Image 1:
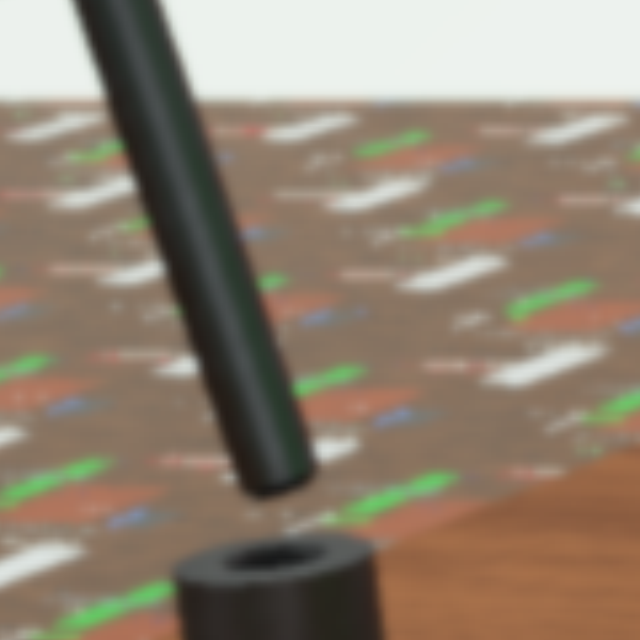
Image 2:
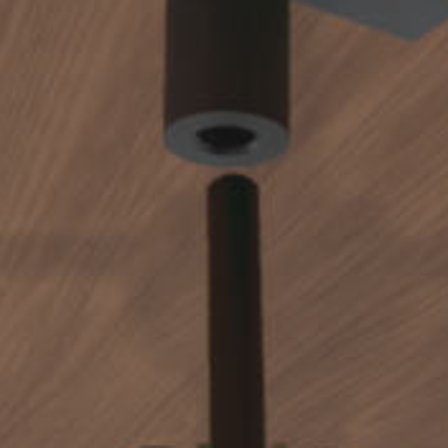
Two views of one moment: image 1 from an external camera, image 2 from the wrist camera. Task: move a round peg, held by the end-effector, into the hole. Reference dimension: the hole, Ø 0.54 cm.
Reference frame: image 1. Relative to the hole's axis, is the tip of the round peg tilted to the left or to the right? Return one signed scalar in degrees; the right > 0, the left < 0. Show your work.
Tip at (285, 492)
20 mm back along its center line: (173, 167)
If it were straight, that would be at (241, 155)
The difference has a component of 69.2 px to the left
At about 17.4 px/mm, that's 69.2 / 17.4 = 4.0 mm
Its rear end leans asin(4.0 / 20) = 12° that way, so its tip points to the right
So: 12
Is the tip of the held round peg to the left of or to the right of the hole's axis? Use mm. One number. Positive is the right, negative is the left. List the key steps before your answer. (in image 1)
Tip at (285, 492), hole at (273, 557)
Gap along the axis ≈ 3.8 mm
Pushed straight in, it lands at (293, 554)
Its miss has a component of 20.3 px to the right
Scale that way ≈ 17.16 px/mm
Offset = 20.3 / 17.16 = 1.2 mm
So: 1.2
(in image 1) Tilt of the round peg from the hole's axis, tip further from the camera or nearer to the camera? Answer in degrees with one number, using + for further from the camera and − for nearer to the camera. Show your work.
If it were straight, the round peg would be seen about 78° from end-on
It's seen about 84° from end-on
Its rear end leans 84 - 78 = 6° further from the camera, so its tip points nearer to the camera
So: -6
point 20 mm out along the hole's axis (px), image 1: (229, 222)
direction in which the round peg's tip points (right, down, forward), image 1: [0.30, 0.94, 0.17]
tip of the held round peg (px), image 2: (232, 183)
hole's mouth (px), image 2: (226, 140)
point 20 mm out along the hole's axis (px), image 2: (224, 345)
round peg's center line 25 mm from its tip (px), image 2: (237, 419)
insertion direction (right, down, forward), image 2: [0.00, -0.99, 0.15]
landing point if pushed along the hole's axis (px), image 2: (233, 145)
